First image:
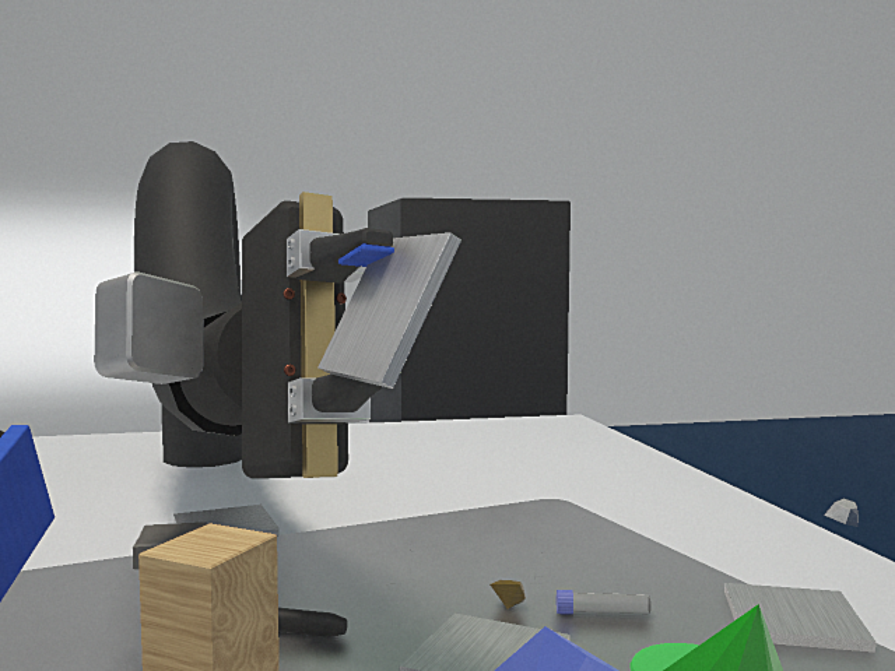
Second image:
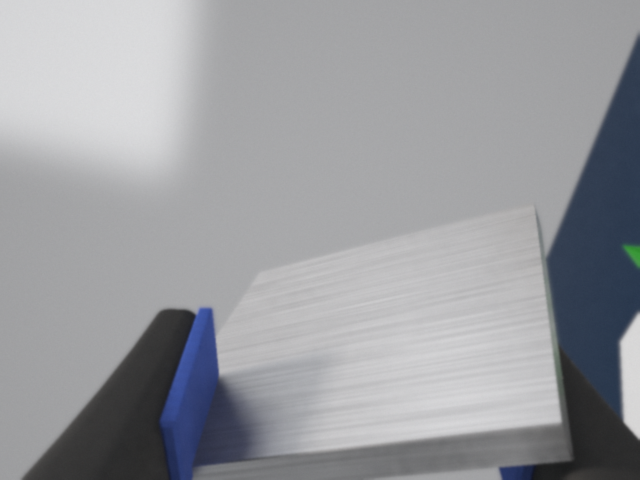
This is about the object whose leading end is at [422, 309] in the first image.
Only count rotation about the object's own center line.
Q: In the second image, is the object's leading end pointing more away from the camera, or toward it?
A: away
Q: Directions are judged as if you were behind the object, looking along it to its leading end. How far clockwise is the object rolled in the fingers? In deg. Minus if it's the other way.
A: -23
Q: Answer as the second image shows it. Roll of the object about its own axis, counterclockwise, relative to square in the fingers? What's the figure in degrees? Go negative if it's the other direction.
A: 23
